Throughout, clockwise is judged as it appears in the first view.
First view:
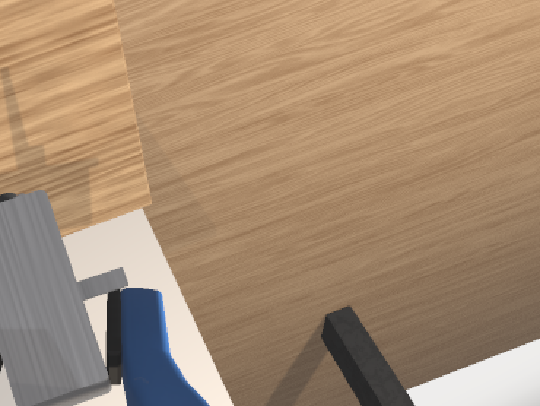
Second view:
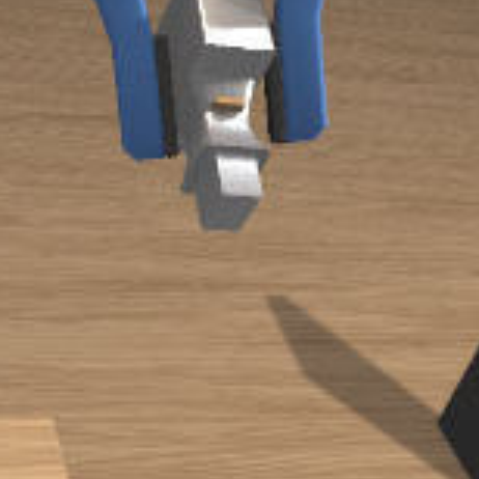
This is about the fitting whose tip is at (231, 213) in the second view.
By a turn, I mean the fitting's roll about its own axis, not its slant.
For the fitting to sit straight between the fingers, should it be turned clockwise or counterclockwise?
clockwise
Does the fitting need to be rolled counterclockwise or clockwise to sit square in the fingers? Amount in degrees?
19° clockwise
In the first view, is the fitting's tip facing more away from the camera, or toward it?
away
